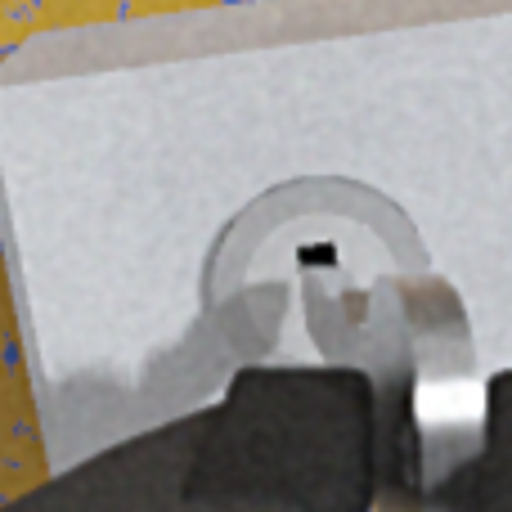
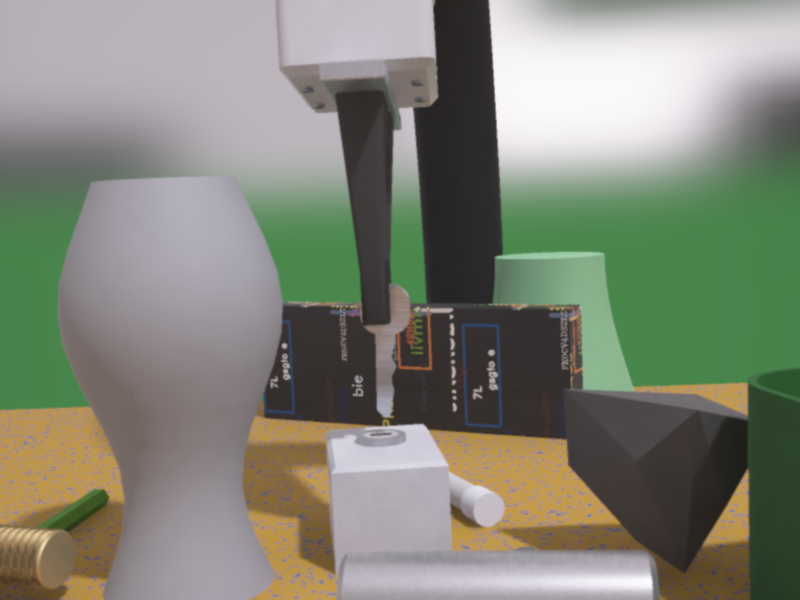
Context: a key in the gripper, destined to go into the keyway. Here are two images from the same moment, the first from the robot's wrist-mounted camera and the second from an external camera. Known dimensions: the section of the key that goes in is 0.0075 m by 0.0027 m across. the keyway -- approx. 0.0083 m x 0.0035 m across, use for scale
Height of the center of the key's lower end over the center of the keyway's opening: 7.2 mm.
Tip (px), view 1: [316, 280]
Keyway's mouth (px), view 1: [322, 288]
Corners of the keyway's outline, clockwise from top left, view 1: [295, 246], [334, 240], [349, 330], [310, 336]
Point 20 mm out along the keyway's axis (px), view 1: [318, 355]
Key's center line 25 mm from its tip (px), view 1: [370, 354]
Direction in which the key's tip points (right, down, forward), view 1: [-0.24, -0.24, 0.94]
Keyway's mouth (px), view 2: [381, 434]
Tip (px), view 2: [387, 415]
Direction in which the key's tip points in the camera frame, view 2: [0.01, 0.96, 0.27]
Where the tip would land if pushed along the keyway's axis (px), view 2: [387, 434]
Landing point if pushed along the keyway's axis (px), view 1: [318, 259]

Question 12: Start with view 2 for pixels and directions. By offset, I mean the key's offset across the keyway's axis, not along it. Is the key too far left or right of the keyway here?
right

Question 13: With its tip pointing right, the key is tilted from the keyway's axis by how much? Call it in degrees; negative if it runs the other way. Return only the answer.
-1

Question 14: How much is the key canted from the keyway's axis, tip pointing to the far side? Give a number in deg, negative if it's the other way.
10

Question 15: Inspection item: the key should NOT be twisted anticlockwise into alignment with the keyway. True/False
False

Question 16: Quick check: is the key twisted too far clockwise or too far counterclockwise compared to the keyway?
clockwise

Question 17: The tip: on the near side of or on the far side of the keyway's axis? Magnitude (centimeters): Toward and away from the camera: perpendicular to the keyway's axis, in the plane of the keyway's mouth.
0.01 cm to the far side

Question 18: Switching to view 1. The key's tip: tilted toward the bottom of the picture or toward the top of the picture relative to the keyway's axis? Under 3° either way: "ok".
ok
